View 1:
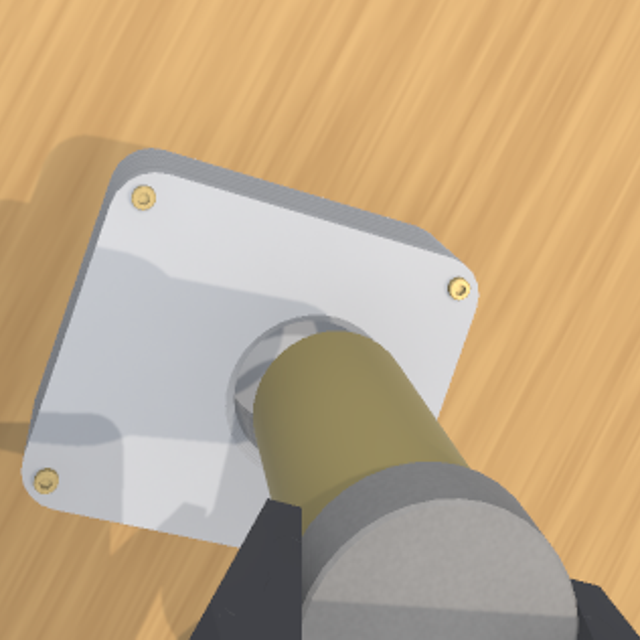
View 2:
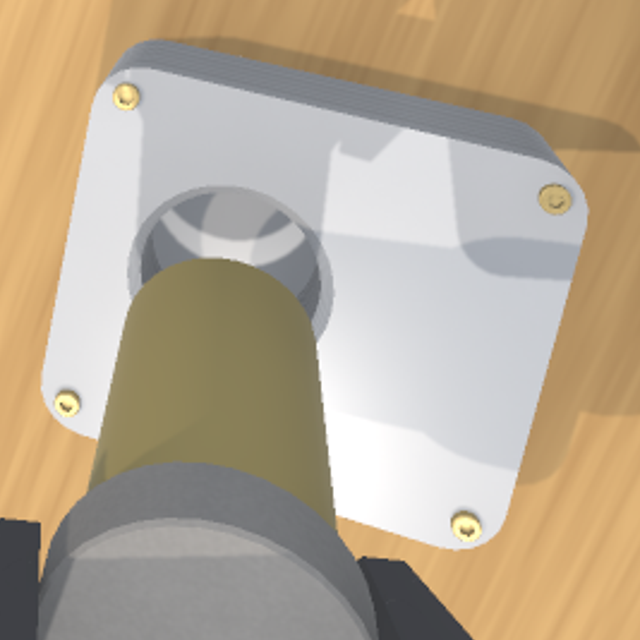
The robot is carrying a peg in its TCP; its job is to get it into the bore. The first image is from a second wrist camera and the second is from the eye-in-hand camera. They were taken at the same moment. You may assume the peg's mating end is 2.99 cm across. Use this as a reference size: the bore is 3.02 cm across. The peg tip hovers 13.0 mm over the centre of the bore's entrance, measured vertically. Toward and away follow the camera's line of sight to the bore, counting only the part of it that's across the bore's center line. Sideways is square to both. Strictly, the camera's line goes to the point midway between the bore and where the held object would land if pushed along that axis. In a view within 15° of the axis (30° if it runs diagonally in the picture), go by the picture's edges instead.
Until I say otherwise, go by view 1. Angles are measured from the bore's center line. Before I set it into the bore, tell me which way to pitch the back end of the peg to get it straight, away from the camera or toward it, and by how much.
Away from the camera by 3°
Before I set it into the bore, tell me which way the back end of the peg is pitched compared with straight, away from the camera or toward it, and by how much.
Toward the camera by 3°
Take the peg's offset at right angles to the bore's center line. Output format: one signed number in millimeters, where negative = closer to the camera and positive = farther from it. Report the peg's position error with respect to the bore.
-3.3
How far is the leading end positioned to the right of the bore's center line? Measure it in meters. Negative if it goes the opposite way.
0.0029
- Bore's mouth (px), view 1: (309, 397)
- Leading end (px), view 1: (332, 409)
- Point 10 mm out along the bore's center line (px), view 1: (321, 423)
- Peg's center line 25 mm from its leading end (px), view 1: (365, 484)
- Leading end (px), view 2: (218, 346)
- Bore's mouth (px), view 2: (228, 283)
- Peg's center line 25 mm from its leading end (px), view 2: (212, 451)
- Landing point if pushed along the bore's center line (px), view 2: (223, 307)
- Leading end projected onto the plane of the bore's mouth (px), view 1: (316, 376)
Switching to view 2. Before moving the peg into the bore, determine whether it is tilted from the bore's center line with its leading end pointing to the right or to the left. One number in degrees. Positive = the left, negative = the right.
2
